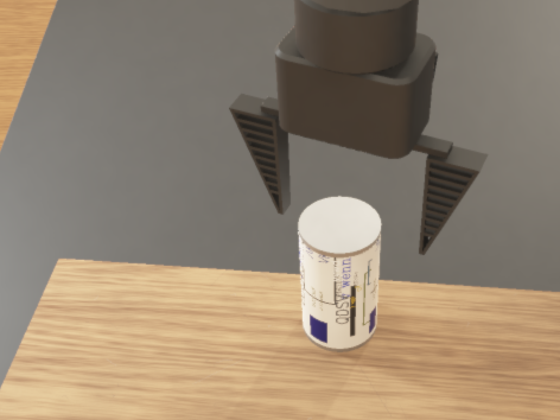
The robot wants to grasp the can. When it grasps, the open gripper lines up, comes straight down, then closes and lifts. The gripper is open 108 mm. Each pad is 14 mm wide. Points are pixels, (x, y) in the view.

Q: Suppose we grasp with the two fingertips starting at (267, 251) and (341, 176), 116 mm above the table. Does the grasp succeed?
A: No
